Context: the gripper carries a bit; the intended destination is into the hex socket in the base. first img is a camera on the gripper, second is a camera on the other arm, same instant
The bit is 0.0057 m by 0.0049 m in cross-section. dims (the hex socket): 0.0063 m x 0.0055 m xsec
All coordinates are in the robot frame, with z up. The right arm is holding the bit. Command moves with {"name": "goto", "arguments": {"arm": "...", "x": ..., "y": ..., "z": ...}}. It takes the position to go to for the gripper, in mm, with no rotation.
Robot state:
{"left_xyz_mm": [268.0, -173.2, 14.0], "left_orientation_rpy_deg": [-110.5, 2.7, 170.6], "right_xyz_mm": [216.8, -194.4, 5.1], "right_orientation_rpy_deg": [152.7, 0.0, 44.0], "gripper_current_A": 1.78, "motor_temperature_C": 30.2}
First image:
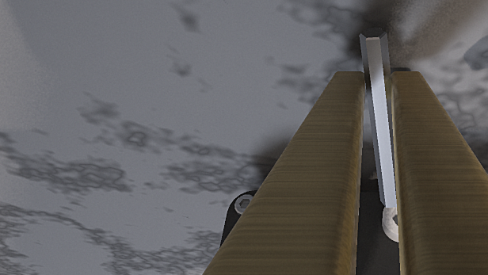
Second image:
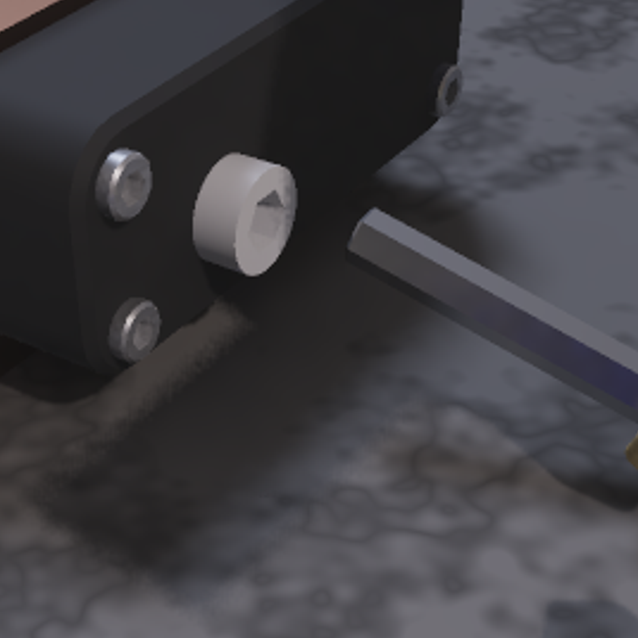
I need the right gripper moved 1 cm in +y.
{"name": "goto", "arguments": {"arm": "right", "x": 216.8, "y": -184.4, "z": 5.1}}
